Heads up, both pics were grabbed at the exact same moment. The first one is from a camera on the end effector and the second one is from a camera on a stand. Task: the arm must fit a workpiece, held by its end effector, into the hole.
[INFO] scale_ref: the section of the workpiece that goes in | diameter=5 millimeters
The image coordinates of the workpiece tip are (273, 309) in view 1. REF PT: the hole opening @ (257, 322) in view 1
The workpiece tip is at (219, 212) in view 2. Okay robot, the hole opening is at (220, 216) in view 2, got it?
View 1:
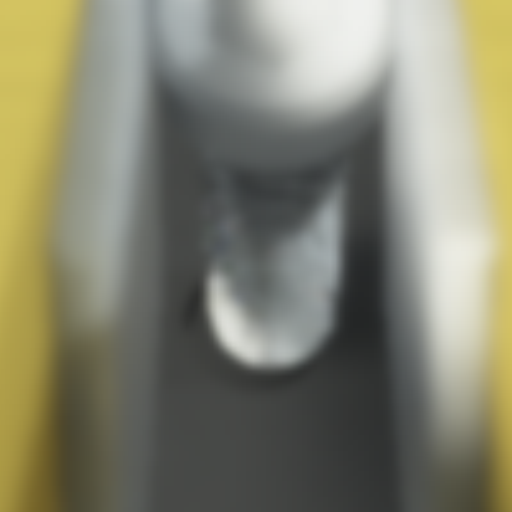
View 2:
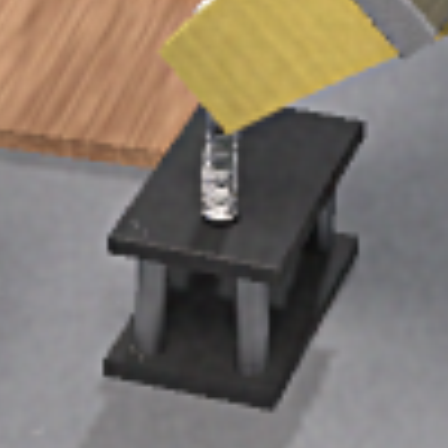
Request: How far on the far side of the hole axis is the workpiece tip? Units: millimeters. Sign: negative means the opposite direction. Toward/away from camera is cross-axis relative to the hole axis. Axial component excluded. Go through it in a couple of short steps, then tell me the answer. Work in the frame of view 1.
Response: View 1: bottom at (273, 309), hole at (257, 322)
View 2: bottom at (219, 212), hole at (220, 216)
Let g be the gap along the axis, d the offset away from view 1's camera, and s the offset to the right in view 1
s ≈ 0.7 mm
In view 1 it looks 0.5 mm out along the axis: 0.26 g + 0.97 d - 0.01 s = 0.5
In view 2 it looks 0.5 mm out along the axis: 0.87 g + 0.16 d + 0.47 s = 0.5
Solving: g = 0.1 mm, d = 0.5 mm
Final answer: 0.5
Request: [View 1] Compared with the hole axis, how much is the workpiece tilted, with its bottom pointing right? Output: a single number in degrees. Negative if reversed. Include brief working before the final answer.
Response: Bottom at (273, 309)
30 mm back along its center line: (271, 53)
If it were straight, that would be at (271, 53)
The difference has a component of 0.0 px left
At about 32.25 px/mm, that's 0.0 / 32.25 = 0.0 mm
Its back end leans asin(0.0 / 30) = 0° that way
Final answer: 0
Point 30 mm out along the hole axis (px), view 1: (249, 69)
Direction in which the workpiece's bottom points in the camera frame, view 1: [0.00, 0.34, 0.94]
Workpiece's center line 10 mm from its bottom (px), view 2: (221, 153)
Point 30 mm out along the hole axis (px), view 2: (227, 35)
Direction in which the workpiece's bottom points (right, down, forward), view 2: [-0.03, 0.94, 0.33]
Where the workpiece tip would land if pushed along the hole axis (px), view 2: (219, 213)
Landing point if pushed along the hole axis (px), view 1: (273, 310)
